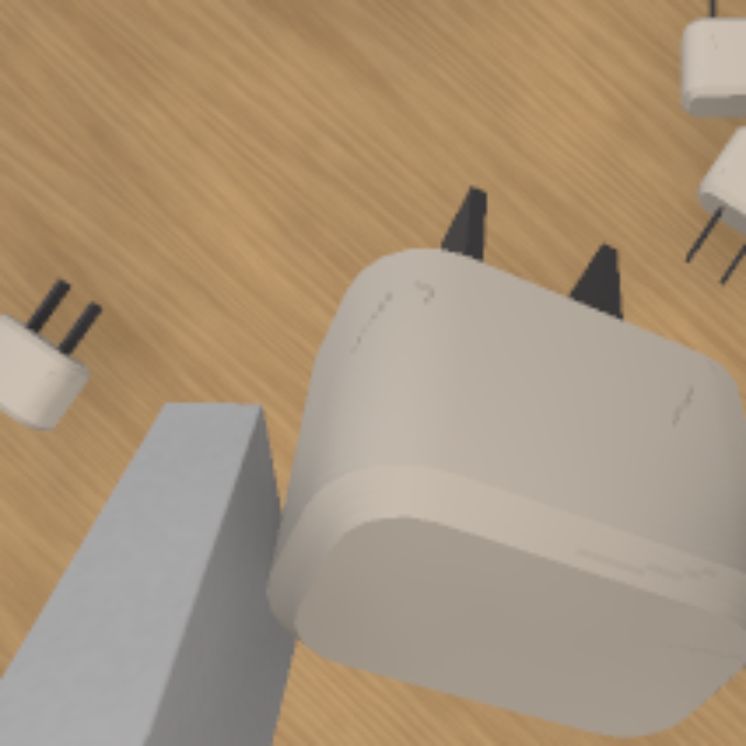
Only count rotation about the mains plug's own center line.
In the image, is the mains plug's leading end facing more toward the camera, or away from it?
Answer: Away
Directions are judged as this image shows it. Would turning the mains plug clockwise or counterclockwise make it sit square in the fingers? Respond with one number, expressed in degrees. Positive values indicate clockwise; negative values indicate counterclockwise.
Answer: -26
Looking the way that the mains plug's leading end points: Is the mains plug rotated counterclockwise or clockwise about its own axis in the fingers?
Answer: Clockwise
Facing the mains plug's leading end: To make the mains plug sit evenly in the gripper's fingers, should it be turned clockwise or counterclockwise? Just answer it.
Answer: Clockwise
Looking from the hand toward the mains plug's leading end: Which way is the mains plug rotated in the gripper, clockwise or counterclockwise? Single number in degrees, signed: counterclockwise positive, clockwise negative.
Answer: -26
